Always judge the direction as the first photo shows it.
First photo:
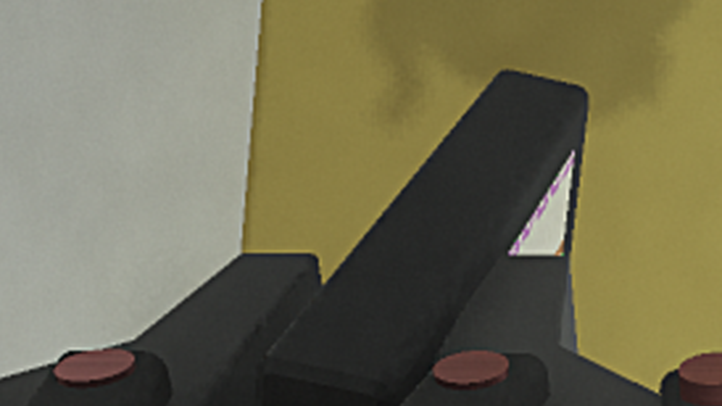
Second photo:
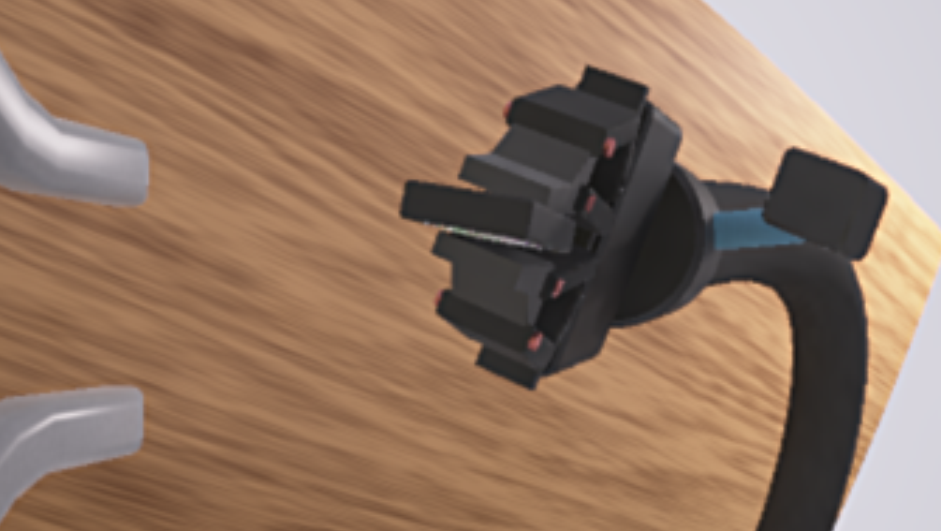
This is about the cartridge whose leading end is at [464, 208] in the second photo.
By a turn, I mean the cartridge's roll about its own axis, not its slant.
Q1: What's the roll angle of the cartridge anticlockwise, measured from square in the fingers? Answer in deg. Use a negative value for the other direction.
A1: -11.6
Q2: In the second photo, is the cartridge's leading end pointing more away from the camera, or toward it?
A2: Toward
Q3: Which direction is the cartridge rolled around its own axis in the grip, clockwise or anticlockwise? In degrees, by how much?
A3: 11.6° clockwise
